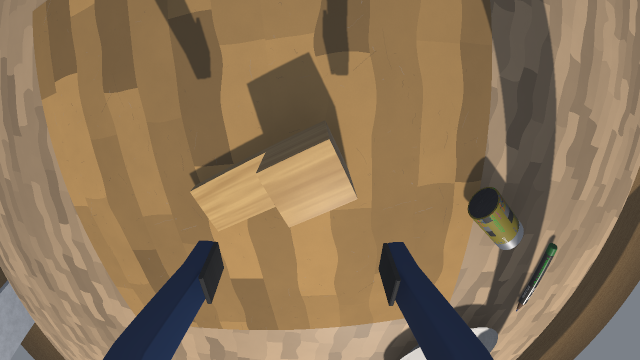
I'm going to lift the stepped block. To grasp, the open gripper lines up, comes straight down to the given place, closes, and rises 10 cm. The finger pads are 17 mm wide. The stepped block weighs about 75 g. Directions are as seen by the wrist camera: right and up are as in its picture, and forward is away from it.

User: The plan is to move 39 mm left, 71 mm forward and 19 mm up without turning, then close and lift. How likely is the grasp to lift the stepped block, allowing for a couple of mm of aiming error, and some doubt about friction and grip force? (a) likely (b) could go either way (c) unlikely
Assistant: c

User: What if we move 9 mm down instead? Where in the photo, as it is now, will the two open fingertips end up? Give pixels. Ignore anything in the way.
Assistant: (222, 271) and (379, 272)

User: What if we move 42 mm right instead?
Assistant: (305, 258) and (455, 251)

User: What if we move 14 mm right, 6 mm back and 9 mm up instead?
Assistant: (243, 241) and (411, 240)

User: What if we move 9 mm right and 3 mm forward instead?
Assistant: (240, 254) and (397, 253)
